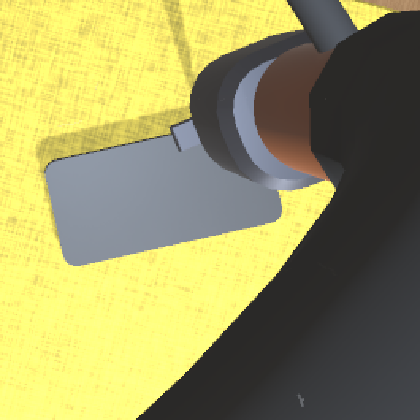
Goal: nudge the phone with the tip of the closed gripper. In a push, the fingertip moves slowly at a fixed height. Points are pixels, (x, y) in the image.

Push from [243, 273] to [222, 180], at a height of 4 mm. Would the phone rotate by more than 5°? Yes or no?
Yes
